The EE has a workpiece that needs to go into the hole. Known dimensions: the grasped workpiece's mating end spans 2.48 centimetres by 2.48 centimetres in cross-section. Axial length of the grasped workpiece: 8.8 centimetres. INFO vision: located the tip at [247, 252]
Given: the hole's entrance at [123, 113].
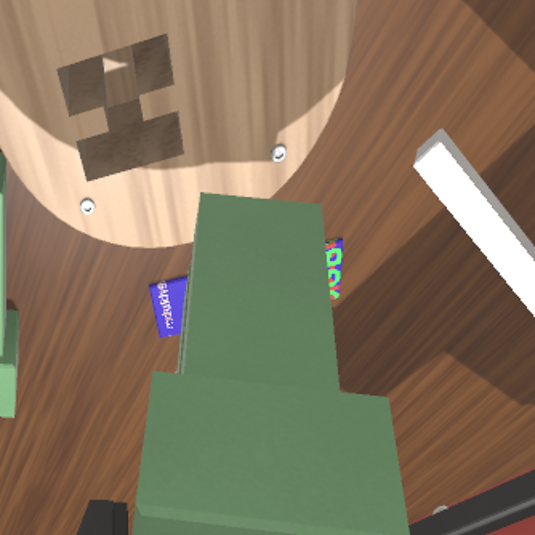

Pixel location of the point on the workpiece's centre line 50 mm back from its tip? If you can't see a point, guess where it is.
[245, 412]
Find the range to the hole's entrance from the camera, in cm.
19.2 cm
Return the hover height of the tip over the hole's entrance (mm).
44.6 mm
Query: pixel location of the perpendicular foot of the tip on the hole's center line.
[134, 209]
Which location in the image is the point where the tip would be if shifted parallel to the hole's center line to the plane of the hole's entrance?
[220, 155]
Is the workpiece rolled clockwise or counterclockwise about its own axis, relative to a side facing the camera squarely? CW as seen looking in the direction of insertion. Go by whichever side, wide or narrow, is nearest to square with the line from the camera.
clockwise
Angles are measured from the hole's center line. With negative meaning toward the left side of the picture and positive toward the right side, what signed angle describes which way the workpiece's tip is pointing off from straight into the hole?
+9°
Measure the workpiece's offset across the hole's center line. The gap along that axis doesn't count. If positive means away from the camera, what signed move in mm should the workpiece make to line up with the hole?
-17.2 mm
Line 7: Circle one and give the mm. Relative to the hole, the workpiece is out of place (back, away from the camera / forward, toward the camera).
Back, away from the camera, 17.2 mm
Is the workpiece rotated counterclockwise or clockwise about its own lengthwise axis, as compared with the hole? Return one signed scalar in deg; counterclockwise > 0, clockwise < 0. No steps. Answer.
-16
